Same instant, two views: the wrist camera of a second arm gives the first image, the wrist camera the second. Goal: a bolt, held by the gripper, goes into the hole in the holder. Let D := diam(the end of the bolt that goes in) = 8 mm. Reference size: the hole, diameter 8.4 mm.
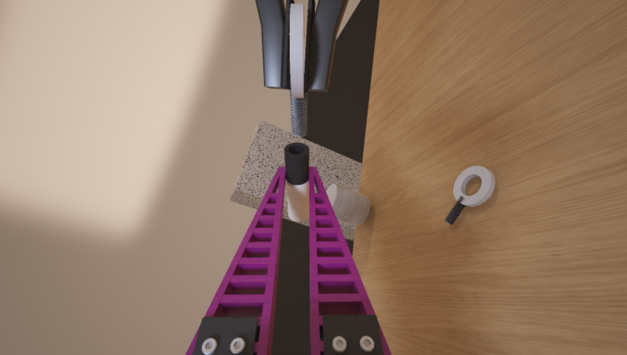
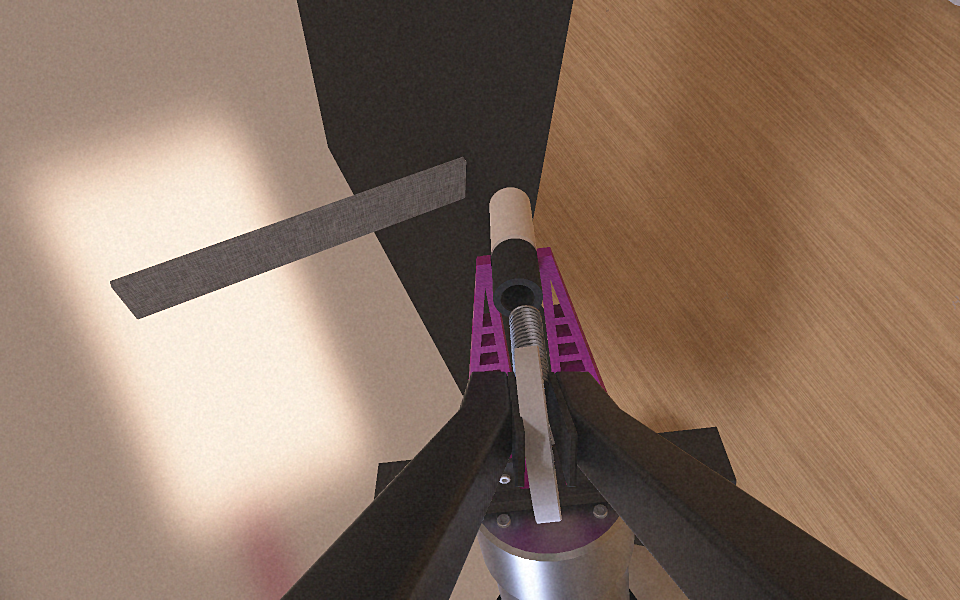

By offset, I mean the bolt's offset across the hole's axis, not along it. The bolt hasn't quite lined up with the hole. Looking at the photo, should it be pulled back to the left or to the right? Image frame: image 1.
It should be pulled back to the left.

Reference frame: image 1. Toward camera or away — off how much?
0.9 mm away from the camera.

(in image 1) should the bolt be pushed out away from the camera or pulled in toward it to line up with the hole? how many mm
pulled in toward the camera, 0.9 mm
